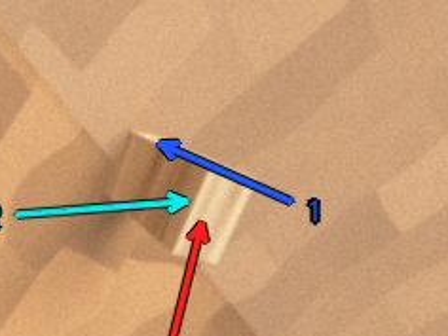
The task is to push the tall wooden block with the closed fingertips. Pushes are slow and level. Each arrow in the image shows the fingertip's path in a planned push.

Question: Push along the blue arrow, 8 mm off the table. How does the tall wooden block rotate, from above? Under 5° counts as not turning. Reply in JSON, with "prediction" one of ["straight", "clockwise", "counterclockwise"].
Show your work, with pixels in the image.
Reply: The push goes from (290, 201) to (160, 144).
In the image, it goes mostly left.
The center of mass is at (166, 188). Projected to the push's height, it's at (140, 171).
The push's line passes above the center of mass.
Pushing left, above the center of mass, turns it counterclockwise.
Answer: {"prediction": "counterclockwise"}
